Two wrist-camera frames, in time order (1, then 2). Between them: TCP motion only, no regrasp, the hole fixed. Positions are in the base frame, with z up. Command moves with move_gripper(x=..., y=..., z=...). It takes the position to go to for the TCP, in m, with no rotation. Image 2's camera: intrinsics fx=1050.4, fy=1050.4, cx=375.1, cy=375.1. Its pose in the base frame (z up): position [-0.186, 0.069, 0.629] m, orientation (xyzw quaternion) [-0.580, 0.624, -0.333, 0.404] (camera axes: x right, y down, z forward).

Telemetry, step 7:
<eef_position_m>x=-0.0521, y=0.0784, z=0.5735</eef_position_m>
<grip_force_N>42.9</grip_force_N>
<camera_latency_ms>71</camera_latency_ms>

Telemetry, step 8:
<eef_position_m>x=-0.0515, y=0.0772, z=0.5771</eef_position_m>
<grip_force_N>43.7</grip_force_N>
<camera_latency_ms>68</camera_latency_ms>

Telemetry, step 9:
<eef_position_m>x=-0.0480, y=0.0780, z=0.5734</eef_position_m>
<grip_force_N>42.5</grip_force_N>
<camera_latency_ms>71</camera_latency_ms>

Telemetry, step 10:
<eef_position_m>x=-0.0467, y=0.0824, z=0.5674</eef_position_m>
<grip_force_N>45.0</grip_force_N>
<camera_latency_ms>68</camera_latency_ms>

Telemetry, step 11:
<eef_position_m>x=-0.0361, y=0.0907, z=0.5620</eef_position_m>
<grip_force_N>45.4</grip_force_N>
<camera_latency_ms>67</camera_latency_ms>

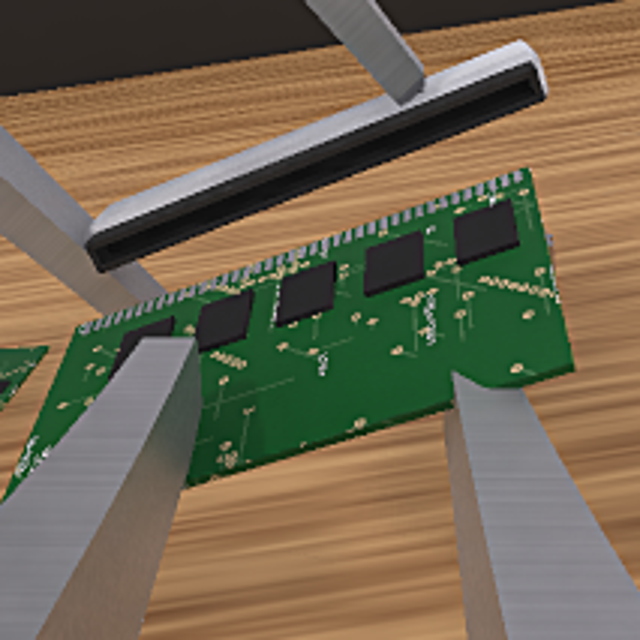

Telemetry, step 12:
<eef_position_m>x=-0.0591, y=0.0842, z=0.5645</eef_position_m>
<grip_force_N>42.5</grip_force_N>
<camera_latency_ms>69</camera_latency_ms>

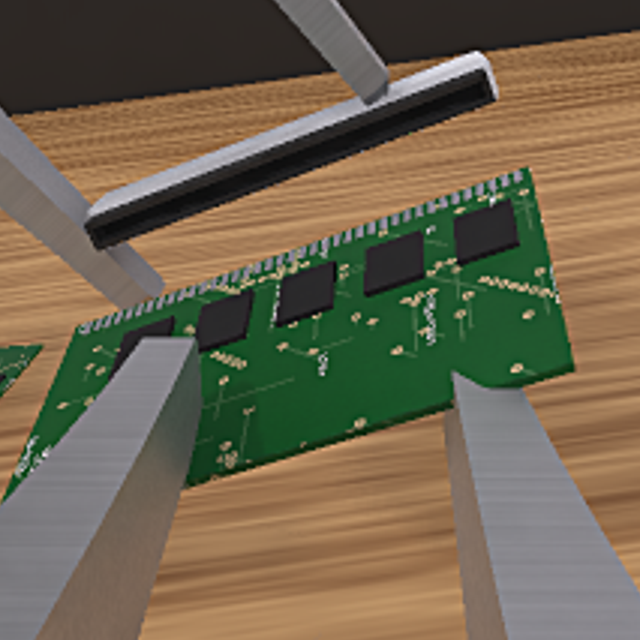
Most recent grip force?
42.5 N
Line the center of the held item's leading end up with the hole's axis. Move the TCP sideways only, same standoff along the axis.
move_gripper(x=-0.0585, y=0.0881, z=0.5715)
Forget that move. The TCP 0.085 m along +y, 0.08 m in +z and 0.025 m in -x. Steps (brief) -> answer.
Now at x=-0.0591, y=0.0842, z=0.5645
Move by x=-0.0250, y=0.0850, z=0.0800
x: -0.0591 - 0.0250 = -0.0841
y: 0.0842 + 0.0850 = 0.1692
z: 0.5645 + 0.0800 = 0.6445
Final answer: move_gripper(x=-0.0841, y=0.1692, z=0.6445)
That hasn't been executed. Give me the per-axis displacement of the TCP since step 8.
x=-0.0076, y=0.0070, z=-0.0126
